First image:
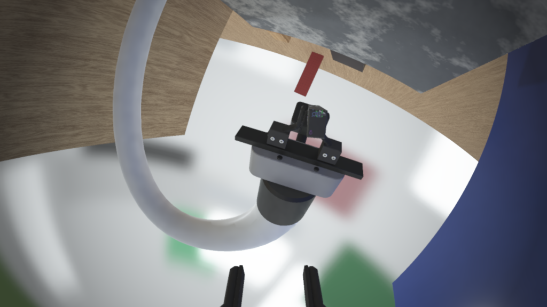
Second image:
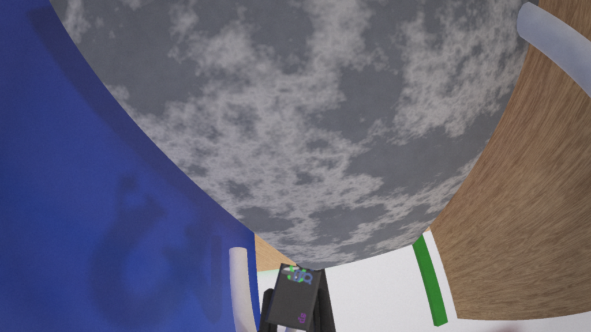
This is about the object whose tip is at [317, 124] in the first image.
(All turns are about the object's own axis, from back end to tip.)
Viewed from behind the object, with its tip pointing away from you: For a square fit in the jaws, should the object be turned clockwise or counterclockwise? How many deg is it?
counterclockwise, 13°
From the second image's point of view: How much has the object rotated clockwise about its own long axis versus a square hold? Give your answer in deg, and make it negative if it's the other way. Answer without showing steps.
13
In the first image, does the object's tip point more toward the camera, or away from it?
toward
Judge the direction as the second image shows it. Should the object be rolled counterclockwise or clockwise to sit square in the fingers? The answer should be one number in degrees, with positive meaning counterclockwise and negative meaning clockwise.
13
